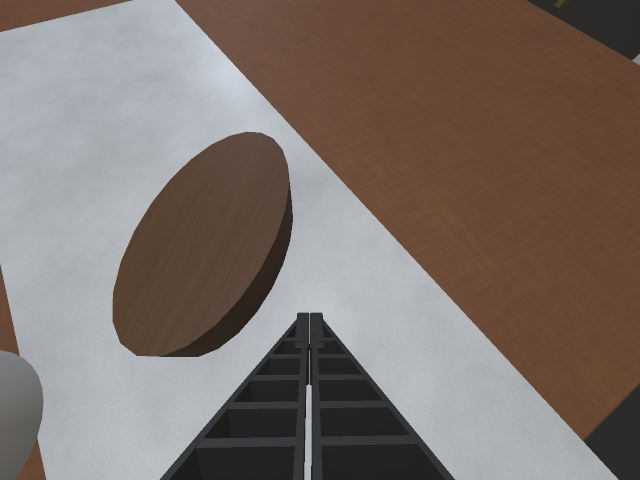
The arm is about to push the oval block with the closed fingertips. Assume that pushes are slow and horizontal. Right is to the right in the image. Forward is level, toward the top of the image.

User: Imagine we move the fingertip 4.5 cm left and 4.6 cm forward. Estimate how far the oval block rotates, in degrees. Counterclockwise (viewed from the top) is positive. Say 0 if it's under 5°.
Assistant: 0

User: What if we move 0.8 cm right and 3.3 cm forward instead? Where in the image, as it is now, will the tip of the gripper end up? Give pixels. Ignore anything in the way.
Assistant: (326, 265)

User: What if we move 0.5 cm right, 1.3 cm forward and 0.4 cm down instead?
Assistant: (320, 304)

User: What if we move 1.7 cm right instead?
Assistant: (344, 329)

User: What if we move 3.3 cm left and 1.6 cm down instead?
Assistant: (248, 332)

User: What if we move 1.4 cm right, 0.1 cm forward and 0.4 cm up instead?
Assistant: (339, 326)
